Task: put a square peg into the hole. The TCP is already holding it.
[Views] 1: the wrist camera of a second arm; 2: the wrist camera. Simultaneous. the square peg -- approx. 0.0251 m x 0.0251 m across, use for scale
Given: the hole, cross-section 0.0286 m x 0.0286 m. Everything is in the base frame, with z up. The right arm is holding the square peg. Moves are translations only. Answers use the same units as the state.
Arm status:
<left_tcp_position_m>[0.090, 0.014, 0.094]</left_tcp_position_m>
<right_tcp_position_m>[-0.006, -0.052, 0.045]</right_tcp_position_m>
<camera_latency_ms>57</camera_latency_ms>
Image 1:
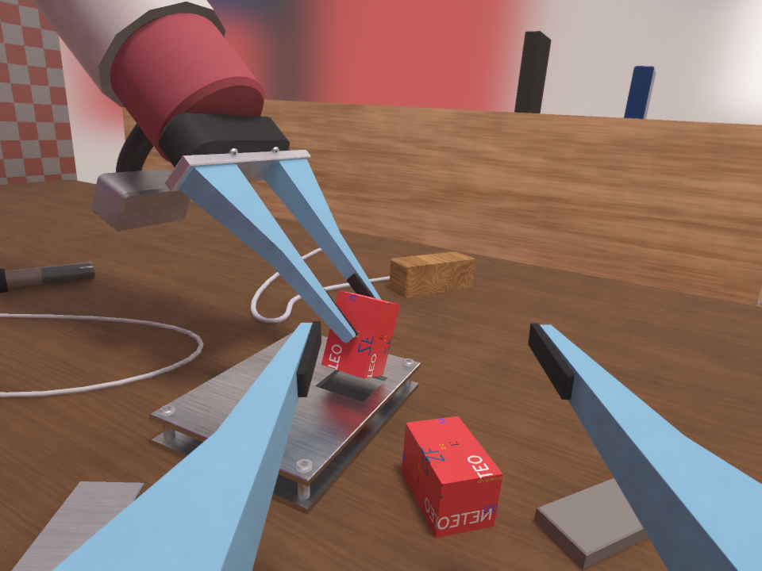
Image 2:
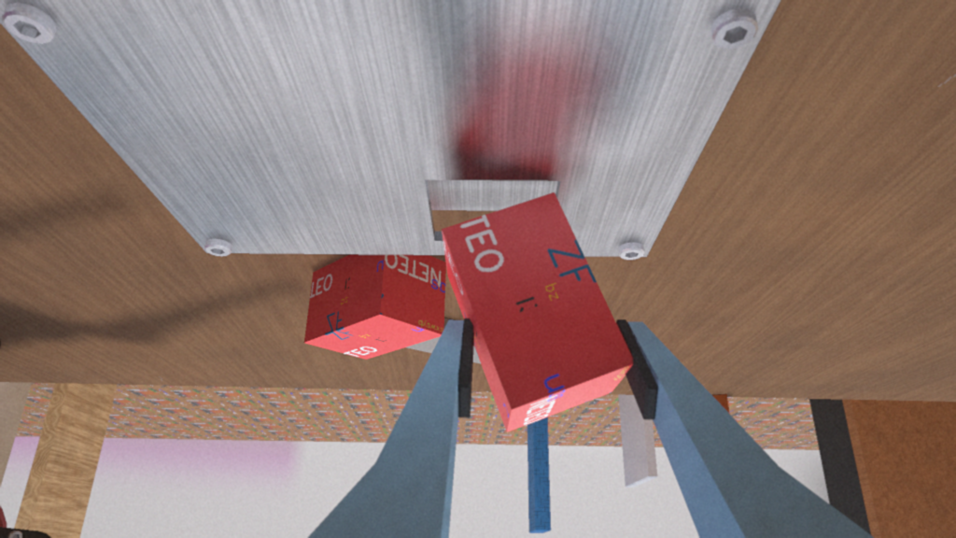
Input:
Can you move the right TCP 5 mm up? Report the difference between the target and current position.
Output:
[0.000, 0.000, 0.005]
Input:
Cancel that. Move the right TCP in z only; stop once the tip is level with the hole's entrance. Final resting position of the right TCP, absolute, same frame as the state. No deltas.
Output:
[-0.006, -0.052, 0.039]
